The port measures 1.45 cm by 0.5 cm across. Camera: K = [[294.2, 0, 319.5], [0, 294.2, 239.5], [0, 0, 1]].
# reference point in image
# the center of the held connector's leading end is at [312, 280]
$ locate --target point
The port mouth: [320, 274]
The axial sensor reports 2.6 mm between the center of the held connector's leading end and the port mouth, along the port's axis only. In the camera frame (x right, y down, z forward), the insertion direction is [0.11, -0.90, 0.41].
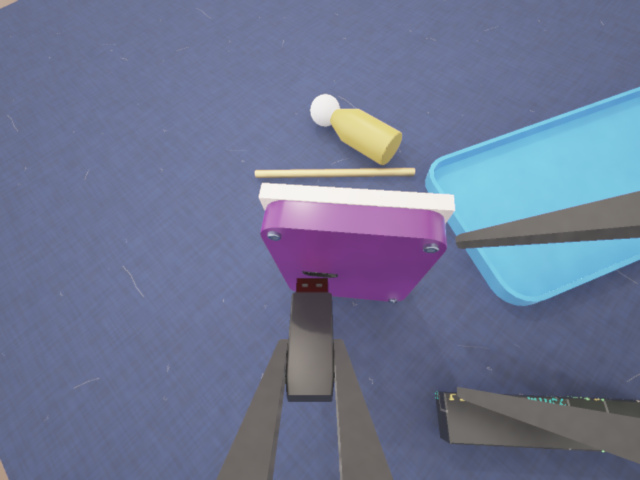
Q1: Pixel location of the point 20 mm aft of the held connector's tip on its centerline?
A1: [311, 320]
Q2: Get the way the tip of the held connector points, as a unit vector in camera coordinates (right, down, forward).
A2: [0.00, -0.71, 0.71]
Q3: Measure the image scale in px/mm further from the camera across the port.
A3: 0.7
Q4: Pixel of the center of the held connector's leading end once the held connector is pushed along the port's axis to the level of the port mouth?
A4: [313, 274]
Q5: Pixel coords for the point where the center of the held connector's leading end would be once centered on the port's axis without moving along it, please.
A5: [319, 280]
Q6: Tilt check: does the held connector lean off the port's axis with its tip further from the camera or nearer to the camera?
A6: further
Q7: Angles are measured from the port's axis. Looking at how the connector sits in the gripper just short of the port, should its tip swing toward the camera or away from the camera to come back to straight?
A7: Its tip should swing 21.0° toward the camera.
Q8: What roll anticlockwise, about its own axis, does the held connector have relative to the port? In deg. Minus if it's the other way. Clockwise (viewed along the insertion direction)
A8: -2.0
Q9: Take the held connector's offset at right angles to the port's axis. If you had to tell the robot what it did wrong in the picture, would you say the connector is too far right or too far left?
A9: I'd say it's too far left.
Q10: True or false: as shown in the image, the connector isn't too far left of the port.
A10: False
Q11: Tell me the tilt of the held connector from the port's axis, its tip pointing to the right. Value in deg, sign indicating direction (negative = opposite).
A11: -5.0
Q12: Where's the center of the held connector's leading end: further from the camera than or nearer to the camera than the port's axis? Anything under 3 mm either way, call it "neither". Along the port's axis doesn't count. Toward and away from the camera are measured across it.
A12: neither
